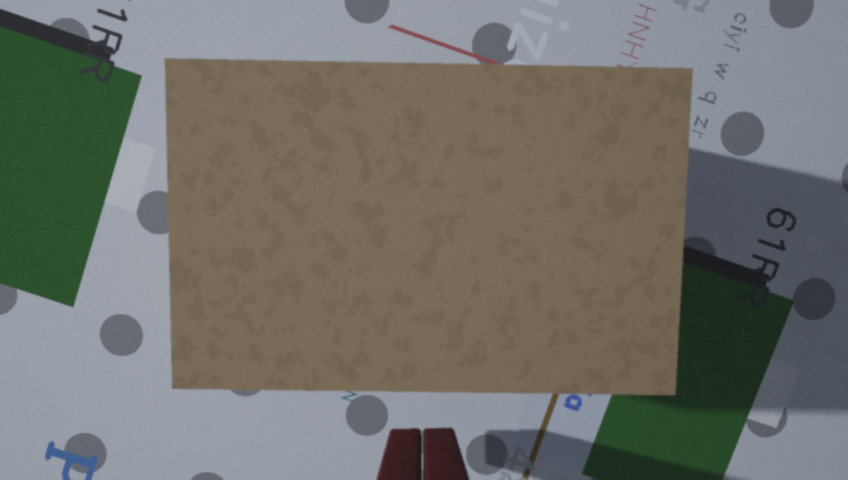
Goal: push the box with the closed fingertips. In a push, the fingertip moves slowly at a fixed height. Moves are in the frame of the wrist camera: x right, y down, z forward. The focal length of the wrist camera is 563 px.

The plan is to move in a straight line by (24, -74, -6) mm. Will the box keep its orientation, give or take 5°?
No.
